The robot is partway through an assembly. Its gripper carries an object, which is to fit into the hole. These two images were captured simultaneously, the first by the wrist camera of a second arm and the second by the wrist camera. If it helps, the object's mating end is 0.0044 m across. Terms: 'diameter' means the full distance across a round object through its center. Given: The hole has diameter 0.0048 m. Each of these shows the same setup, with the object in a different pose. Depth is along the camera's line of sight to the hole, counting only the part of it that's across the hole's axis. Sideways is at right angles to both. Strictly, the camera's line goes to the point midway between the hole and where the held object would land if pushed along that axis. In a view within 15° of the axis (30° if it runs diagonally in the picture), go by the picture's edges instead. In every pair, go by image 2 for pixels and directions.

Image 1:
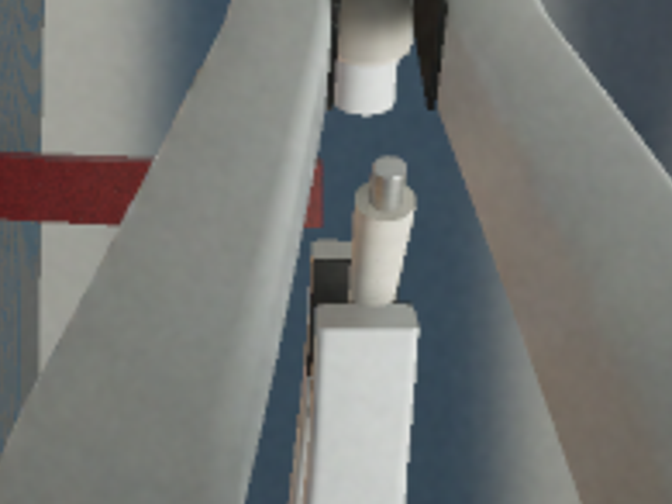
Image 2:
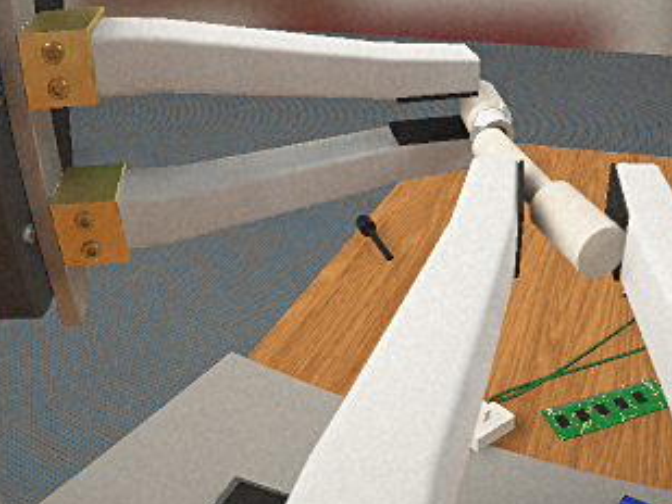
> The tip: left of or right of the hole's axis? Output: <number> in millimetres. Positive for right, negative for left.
-3.6
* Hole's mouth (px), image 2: (497, 135)
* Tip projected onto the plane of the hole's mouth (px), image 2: (472, 122)
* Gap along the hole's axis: 6.4 mm

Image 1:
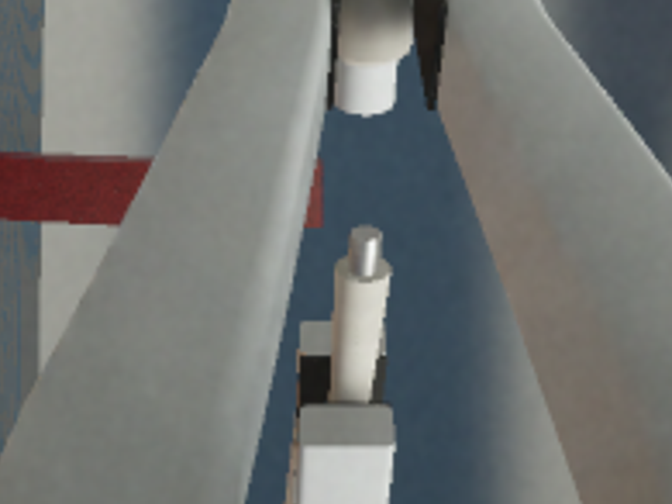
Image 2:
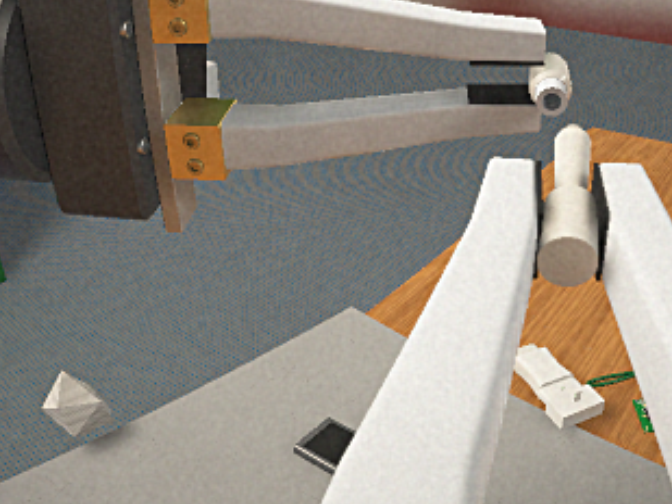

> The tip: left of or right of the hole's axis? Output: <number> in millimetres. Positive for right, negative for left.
4.0
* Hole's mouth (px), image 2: (552, 102)
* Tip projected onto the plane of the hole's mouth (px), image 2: (566, 93)
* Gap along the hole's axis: 23.1 mm

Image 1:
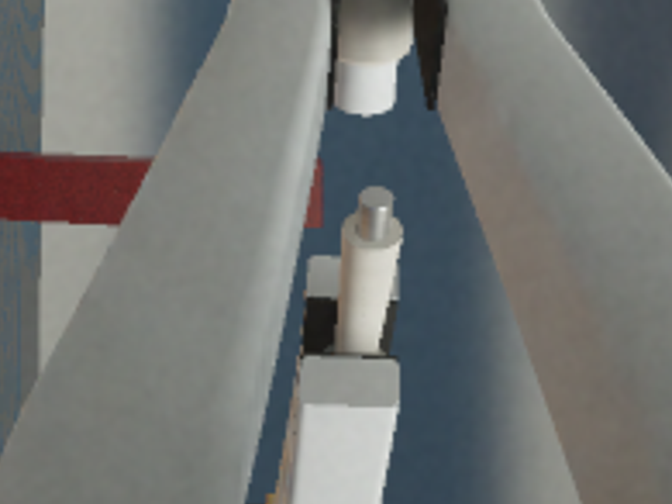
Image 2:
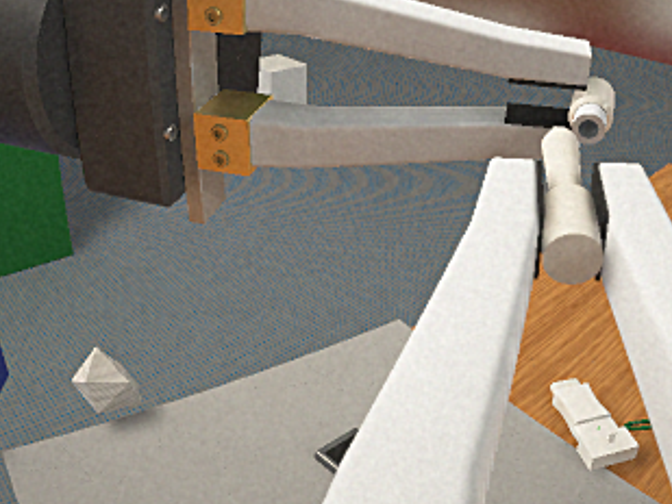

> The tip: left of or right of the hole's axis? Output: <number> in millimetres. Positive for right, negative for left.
-6.4
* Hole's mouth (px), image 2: (588, 129)
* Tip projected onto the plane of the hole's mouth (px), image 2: (563, 116)
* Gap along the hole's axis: 10.7 mm
